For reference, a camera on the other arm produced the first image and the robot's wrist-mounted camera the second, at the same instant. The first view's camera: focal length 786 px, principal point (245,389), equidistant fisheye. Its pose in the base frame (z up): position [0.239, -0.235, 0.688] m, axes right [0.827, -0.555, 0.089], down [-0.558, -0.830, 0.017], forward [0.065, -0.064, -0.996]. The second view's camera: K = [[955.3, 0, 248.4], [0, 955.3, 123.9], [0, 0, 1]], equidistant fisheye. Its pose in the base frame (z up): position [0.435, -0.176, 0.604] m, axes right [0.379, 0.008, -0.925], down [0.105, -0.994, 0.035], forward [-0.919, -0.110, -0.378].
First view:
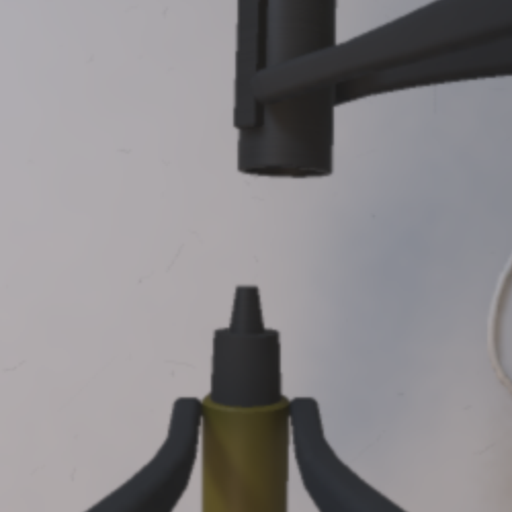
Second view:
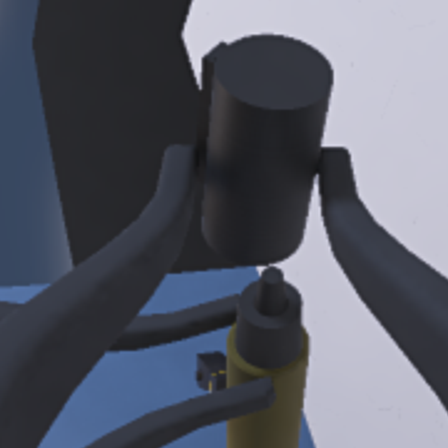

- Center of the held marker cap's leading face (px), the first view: (284,172)
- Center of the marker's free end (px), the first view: (247,286)
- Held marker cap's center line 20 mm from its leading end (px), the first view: (287,74)
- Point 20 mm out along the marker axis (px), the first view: (248,189)
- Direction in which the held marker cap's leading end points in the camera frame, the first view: [-0.03, 0.99, 0.16]
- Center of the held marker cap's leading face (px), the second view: (253,227)
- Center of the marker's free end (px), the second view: (272,274)
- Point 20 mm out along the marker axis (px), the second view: (276,207)
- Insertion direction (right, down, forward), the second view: [-0.02, 0.75, 0.66]
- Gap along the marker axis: 23.4 mm
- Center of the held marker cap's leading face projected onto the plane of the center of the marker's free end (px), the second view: (250,306)
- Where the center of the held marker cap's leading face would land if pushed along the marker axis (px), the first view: (282,290)
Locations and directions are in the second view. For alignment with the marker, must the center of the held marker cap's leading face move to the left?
No
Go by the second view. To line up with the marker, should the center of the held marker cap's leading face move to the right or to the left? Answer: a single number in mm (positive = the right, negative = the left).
4.1
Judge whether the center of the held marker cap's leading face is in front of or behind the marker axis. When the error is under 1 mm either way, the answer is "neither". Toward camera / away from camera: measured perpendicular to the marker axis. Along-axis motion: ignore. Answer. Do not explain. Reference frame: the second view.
In front
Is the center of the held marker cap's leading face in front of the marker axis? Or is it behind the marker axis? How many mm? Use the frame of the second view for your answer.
8.5 mm in front
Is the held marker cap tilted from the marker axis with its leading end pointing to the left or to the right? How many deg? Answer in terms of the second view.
4° left
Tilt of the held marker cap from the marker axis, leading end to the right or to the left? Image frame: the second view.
Left
